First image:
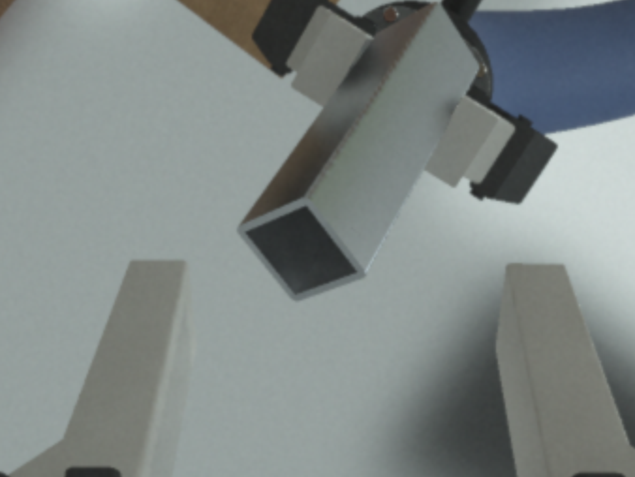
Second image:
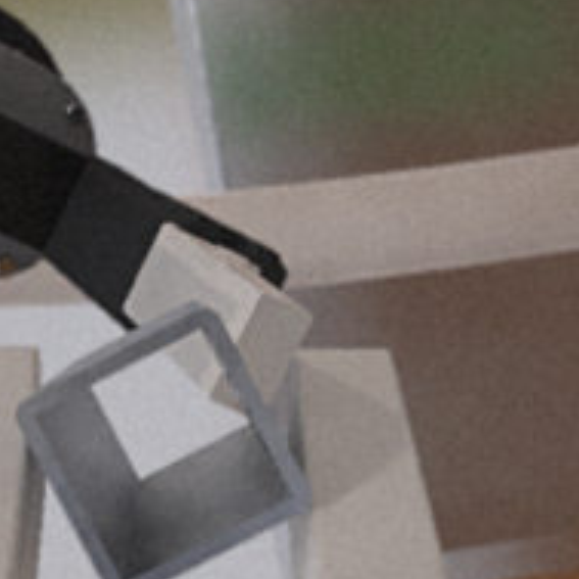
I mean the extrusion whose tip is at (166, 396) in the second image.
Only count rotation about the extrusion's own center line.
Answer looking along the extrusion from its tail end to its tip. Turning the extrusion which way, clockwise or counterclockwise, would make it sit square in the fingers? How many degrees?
Clockwise, 28°
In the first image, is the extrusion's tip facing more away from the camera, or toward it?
Toward
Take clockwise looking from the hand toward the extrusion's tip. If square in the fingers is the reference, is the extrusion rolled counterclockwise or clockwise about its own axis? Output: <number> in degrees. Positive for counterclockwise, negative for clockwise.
28
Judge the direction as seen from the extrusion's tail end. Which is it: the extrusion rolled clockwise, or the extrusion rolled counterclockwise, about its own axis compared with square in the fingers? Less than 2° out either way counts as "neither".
Counterclockwise
